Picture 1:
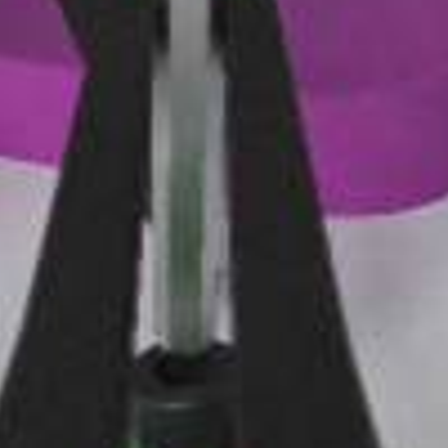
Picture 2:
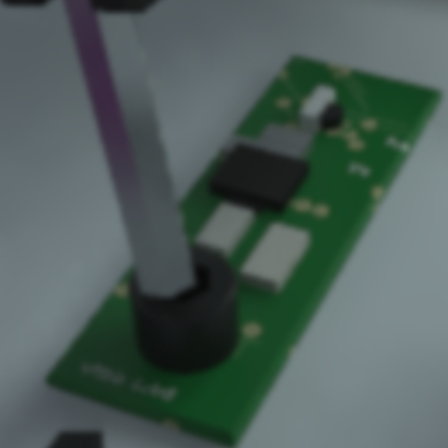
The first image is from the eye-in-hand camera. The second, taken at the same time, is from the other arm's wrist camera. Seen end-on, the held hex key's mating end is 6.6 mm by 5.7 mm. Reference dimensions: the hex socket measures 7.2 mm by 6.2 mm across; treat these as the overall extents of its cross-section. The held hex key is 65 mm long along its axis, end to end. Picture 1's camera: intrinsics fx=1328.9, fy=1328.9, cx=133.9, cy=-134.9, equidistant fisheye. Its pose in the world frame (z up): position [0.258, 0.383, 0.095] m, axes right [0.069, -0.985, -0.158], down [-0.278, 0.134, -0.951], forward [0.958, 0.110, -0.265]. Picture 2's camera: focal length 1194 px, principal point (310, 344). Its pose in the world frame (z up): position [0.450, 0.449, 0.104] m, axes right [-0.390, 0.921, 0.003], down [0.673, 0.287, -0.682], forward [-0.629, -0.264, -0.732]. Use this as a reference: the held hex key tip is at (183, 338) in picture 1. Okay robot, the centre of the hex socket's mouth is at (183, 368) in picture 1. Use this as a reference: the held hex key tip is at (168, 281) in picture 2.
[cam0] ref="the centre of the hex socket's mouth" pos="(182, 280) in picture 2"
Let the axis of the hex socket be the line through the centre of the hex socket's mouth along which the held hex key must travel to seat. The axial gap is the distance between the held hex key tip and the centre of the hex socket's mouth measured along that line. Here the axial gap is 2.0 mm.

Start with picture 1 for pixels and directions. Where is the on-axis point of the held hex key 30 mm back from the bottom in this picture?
(188, 85)
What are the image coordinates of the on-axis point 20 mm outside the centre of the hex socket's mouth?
(153, 203)
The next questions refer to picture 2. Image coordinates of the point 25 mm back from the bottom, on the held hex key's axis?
(116, 74)
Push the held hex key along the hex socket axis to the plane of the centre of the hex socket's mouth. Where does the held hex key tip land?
(169, 295)
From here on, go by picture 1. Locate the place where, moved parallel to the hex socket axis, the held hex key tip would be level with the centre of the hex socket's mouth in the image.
(186, 353)
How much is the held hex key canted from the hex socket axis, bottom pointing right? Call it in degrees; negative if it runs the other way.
-9
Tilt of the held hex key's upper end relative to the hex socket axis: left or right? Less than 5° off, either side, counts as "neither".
right
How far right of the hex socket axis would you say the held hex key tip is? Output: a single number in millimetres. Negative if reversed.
1
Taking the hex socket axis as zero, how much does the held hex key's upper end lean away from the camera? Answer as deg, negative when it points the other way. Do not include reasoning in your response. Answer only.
-4
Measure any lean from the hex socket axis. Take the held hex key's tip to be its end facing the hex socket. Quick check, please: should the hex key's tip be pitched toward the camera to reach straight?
Yes
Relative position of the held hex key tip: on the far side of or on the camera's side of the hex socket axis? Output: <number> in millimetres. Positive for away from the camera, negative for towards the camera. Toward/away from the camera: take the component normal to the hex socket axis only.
2
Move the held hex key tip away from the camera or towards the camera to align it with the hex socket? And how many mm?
towards, 2 mm
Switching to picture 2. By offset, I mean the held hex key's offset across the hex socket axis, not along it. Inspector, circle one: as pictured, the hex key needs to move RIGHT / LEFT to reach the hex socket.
Right
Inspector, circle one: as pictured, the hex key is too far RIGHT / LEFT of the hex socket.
Left
